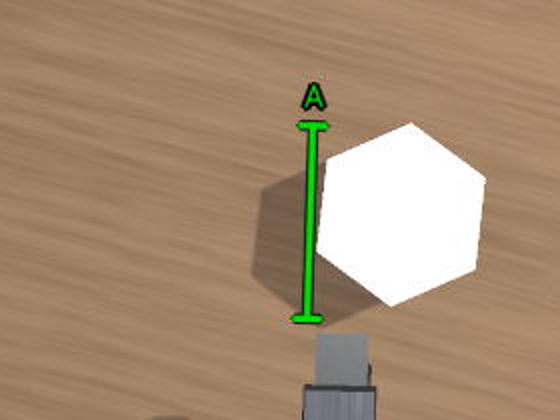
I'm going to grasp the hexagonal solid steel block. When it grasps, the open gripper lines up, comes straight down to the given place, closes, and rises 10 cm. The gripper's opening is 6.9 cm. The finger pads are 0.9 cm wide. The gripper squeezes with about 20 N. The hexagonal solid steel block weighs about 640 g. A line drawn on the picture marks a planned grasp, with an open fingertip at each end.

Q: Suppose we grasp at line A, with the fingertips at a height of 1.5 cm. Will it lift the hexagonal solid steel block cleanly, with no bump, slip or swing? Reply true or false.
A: false
